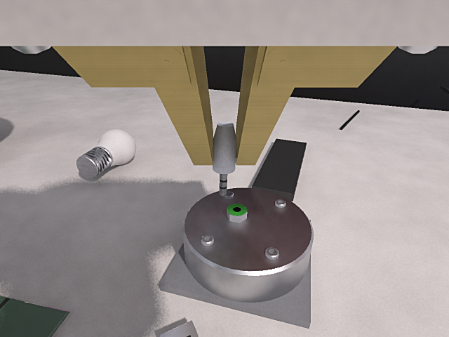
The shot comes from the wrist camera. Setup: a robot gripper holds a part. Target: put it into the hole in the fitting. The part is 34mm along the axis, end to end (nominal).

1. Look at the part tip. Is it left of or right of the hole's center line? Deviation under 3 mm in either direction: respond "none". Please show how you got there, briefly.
Leading end at [222, 194], hole at [237, 209]
Gap along the axis ≈ 5.7 mm
Pushed straight in, it lands at [222, 204]
Its miss has a component of 14.3 px left
Scale that way ≈ 2.14 px/mm
Offset = 14.3 / 2.14 = 6.7 mm
=> Left
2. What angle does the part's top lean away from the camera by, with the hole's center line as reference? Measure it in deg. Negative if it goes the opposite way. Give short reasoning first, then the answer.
If it were straight, the part would be seen about 56° from end-on
It's seen about 55° from end-on
Its top leans 56 - 55 = 1° towards the camera, so its leading end points away from the camera
=> -1
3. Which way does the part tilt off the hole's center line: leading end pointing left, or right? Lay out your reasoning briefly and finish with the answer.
Leading end at [222, 194]
30 mm back along its center line: [225, 134]
If it were straight, that would be at [223, 133]
The difference has a component of 2.1 px right
At about 2.43 px/mm, that's 2.1 / 2.43 = 0.9 mm
Its top leans asin(0.9 / 30) = 2° that way, so its leading end points left
=> Left
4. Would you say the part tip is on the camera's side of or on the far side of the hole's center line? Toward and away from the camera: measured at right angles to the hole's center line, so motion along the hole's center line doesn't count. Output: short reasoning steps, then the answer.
Leading end at [222, 194], hole at [237, 209]
Gap along the axis ≈ 5.7 mm
Pushed straight in, it lands at [222, 204]
Its miss has a component of 4.7 px away from the camera
Scale that way ≈ 1.28 px/mm
Offset = 4.7 / 1.28 = 3.7 mm
=> Far side
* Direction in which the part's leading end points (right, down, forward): [-0.03, 0.87, 0.50]
